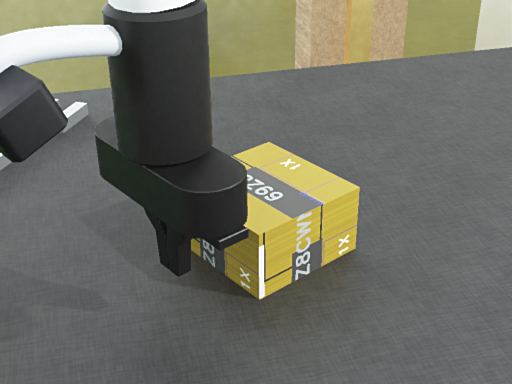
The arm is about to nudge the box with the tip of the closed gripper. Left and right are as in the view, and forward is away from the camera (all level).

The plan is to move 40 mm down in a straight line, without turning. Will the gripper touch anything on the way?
Yes.
